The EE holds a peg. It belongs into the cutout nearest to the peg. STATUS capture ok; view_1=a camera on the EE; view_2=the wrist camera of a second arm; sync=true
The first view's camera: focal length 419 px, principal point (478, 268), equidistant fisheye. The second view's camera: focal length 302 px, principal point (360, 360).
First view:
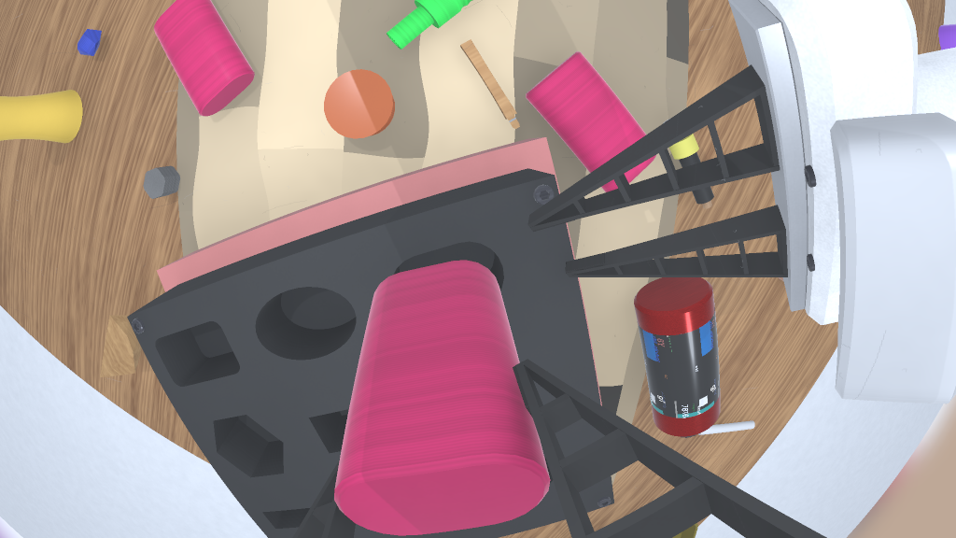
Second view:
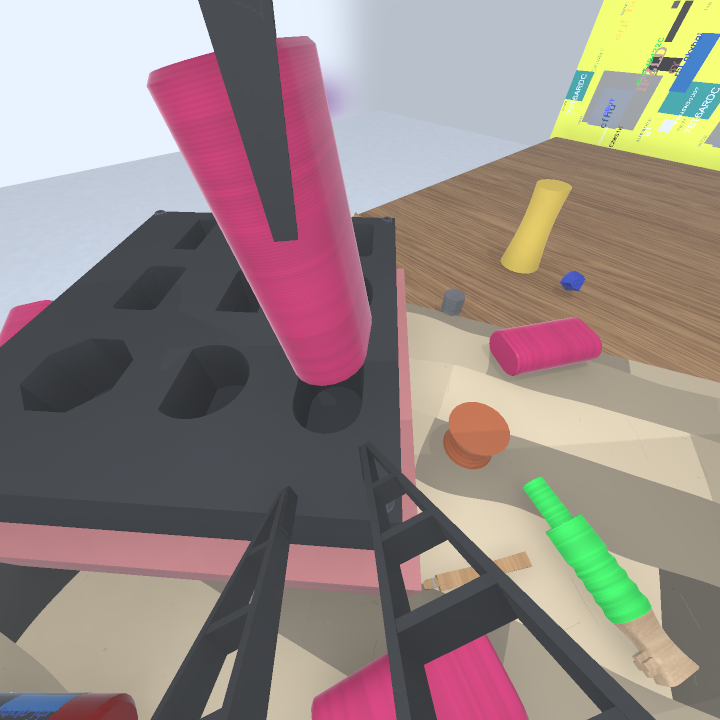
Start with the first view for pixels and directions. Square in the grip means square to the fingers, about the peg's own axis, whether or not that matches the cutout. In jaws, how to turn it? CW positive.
-17°
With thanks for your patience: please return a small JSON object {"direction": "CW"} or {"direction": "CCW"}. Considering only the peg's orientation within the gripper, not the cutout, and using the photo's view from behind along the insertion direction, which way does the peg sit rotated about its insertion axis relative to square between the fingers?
{"direction": "CW"}
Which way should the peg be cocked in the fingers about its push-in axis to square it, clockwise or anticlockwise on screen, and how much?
anticlockwise, 17°
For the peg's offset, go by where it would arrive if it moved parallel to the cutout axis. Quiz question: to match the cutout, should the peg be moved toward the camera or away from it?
Away from it
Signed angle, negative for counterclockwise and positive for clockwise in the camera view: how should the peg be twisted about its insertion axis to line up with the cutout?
-4°
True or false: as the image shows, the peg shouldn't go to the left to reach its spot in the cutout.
True
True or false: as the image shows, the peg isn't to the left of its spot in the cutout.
False
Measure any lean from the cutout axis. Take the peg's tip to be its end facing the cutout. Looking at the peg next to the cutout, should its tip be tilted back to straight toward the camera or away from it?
Its tip should be tilted back away from the camera.
